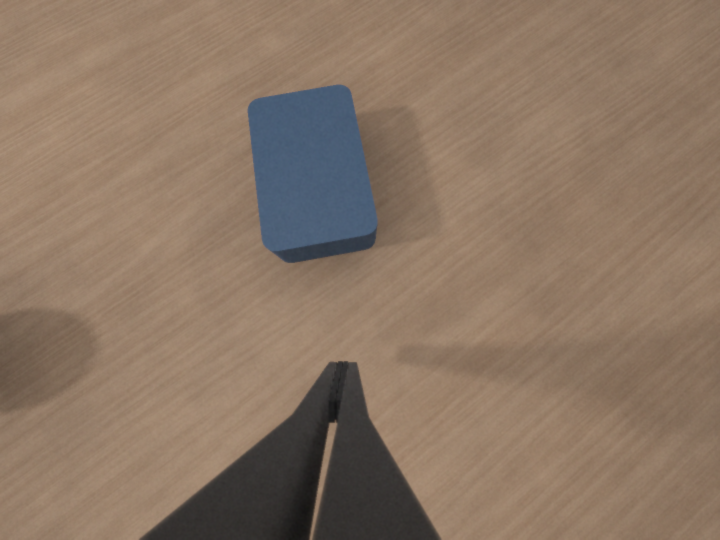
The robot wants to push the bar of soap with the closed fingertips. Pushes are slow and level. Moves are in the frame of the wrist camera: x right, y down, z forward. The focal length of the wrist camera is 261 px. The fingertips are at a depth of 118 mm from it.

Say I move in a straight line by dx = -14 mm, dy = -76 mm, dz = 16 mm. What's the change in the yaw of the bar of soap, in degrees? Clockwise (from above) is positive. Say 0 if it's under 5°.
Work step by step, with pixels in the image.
The push goes from (343, 369) to (318, 209).
In the image, it goes mostly up.
The center of mass is at (314, 176). Projected to the push's height, it's at (310, 167).
The push's line passes through the center of mass.
Pushing up, through the center of mass, slides it with almost no turn.
Answer: 0

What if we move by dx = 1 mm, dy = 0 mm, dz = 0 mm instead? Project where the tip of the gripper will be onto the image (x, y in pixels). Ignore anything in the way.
(345, 369)

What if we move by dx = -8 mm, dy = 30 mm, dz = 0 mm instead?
(325, 435)

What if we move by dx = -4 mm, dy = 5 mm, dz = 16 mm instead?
(338, 367)

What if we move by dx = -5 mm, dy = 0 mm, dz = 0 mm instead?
(332, 369)
